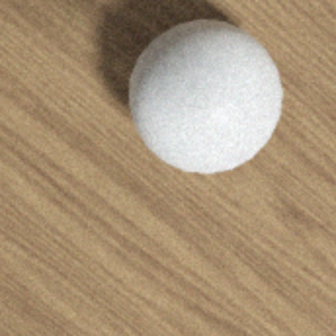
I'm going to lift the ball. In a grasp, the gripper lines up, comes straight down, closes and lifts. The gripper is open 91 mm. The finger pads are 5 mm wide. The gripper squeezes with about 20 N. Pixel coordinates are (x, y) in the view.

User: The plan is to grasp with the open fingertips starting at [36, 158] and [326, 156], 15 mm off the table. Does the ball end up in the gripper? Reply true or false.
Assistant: false
